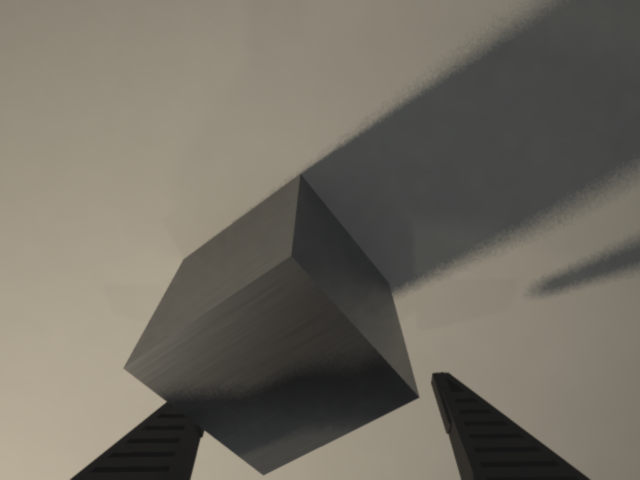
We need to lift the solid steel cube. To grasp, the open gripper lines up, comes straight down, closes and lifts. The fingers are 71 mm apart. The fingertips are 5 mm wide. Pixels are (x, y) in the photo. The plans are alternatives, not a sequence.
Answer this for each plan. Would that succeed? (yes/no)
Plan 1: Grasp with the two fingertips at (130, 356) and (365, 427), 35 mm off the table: no
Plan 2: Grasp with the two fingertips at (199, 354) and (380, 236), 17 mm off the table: yes
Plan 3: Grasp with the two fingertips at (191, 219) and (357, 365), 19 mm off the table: yes
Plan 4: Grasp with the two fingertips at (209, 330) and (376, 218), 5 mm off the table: yes
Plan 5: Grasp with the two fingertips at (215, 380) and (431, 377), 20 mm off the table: no
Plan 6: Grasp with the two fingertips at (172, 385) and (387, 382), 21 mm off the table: no
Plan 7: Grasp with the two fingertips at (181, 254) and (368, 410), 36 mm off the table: yes
